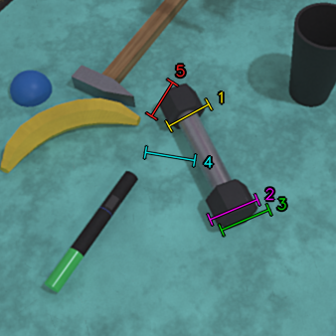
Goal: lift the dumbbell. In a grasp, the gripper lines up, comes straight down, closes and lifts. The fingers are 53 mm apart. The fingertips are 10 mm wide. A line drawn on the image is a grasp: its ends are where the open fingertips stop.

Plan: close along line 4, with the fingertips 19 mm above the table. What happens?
A finger hits the dumbbell on the way in.
